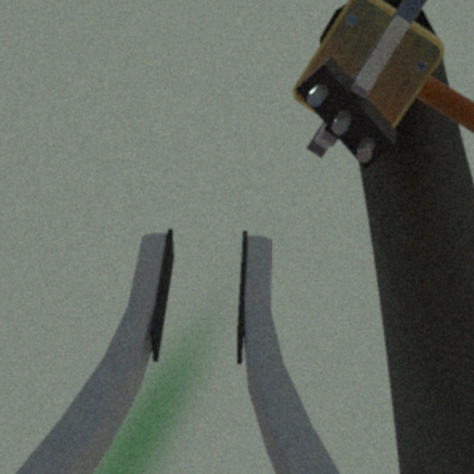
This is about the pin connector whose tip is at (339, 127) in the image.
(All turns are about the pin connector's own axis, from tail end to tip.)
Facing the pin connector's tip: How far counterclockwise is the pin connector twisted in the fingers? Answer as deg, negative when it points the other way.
-15.5
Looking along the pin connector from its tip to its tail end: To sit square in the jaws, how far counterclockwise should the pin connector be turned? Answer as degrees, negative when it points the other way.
15.5
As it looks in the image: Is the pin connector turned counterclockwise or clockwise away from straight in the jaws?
clockwise
